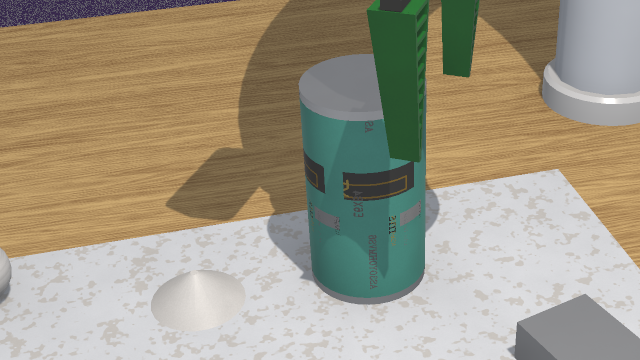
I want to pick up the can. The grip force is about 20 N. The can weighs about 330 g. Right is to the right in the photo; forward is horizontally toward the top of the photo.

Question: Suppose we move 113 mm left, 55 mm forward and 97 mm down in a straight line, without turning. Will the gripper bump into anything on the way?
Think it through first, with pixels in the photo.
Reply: Path of the gripper's tip: (432, 113) to (238, 217)
Height above the table: 109 mm to 13 mm
After 124 mm, the body of the gripper hits the can at (303, 74).
Answer: Yes.
